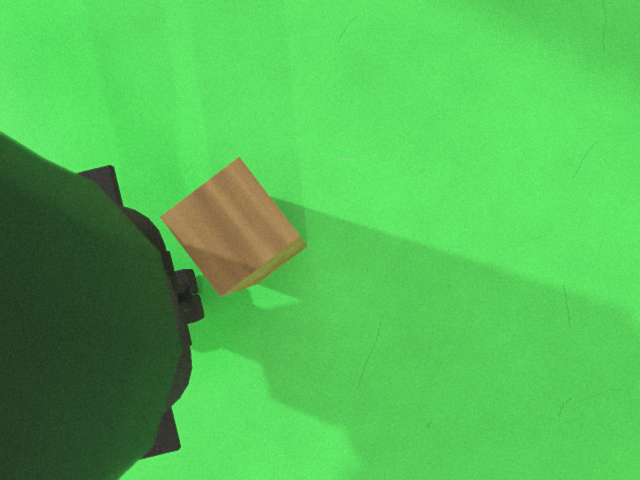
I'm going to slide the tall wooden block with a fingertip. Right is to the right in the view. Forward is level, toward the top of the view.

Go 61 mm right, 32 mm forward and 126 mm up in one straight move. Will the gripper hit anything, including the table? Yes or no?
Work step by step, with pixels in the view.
Path of the gripper's tip: [168, 300] to [322, 194]
Height above the table: 6 mm to 132 mm
After 18 mm, the body of the gripper hits the tall wooden block at [165, 217].
Answer: Yes
